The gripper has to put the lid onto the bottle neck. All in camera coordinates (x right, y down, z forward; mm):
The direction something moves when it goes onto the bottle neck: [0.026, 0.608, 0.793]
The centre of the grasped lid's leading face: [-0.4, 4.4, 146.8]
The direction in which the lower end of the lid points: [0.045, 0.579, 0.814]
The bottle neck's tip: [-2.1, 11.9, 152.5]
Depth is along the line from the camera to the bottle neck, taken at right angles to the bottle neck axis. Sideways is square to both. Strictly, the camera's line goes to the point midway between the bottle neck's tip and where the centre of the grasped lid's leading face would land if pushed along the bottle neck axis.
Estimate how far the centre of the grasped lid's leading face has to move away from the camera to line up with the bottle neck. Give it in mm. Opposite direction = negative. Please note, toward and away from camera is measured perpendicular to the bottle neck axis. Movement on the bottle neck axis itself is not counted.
-2.4
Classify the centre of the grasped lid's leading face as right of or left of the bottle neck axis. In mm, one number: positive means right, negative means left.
+2.0
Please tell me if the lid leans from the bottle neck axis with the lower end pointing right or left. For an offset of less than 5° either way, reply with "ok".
ok
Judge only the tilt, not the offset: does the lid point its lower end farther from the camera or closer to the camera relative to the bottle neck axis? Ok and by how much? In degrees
2° farther
